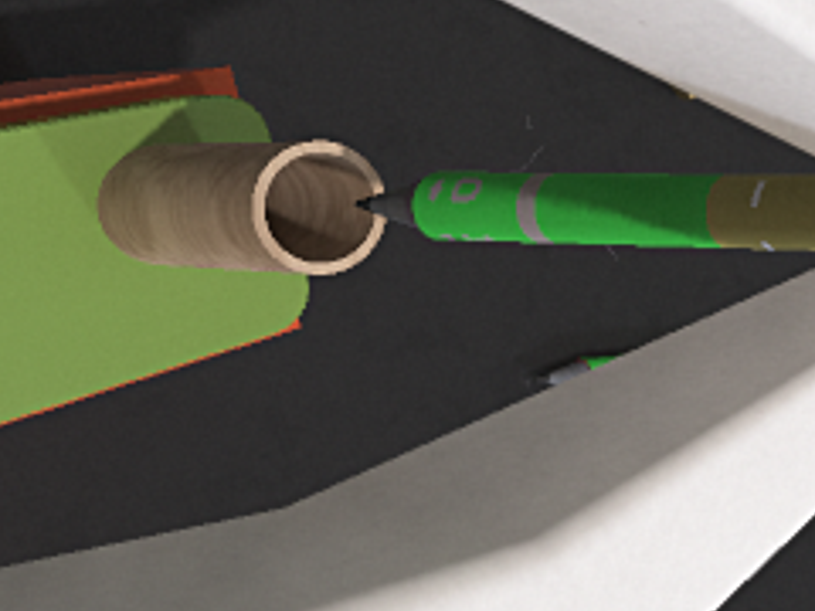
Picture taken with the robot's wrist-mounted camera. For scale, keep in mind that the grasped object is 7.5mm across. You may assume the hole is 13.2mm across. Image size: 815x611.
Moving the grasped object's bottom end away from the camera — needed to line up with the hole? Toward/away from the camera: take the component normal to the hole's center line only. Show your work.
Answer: Leading end at (357, 204), hole at (322, 207)
Gap along the axis ≈ 10.6 mm
Pushed straight in, it lands at (302, 203)
Its miss has a component of 20.0 px toward the camera
Scale that way ≈ 8.59 px/mm
Offset = 20.0 / 8.59 = 2.3 mm
So: Yes
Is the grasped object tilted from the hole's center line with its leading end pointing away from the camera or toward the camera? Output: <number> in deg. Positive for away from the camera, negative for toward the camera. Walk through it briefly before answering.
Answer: If it were straight, the grasped object would be seen about 32° from end-on
It's seen about 42° from end-on
Its tail end leans 42 - 32 = 10° away from the camera, so its leading end points toward the camera
So: -10
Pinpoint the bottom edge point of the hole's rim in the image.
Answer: (321, 263)
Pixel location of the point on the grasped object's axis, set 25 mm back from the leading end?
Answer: (536, 207)
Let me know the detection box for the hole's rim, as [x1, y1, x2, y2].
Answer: [264, 152, 375, 263]
